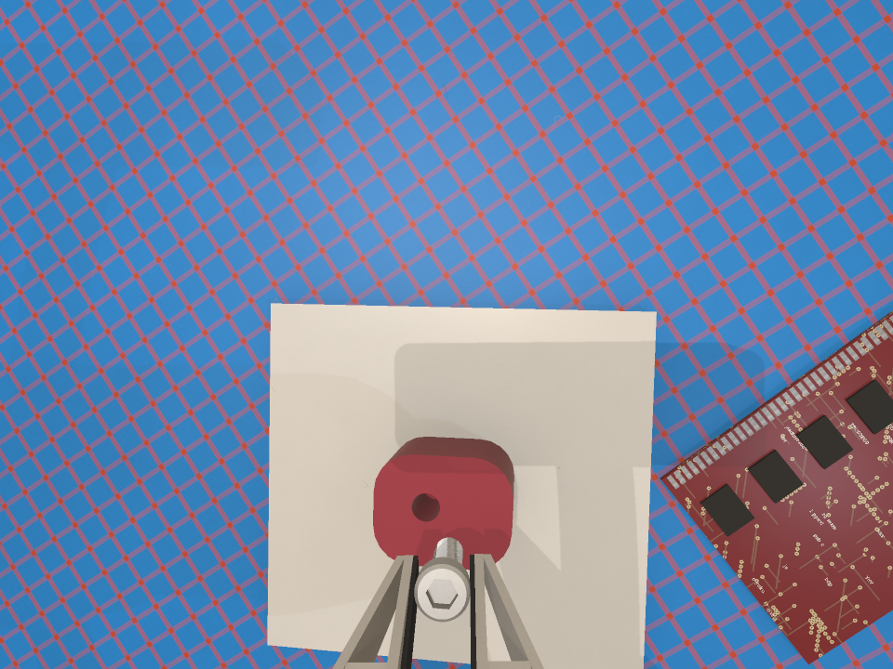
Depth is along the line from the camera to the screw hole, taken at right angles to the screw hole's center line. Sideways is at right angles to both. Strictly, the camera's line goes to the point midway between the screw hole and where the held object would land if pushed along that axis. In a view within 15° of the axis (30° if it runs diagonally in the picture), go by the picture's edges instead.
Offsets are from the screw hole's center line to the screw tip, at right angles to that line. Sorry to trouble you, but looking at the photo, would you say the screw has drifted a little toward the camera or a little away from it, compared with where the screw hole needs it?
away
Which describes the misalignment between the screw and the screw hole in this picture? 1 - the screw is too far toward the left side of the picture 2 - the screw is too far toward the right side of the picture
2
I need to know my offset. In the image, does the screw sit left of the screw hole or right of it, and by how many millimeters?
Right of it, 8.1 mm
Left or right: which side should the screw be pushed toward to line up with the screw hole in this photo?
left
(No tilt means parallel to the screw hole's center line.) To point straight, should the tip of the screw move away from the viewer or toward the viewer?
toward
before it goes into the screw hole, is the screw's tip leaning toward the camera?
no
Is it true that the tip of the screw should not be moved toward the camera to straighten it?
No
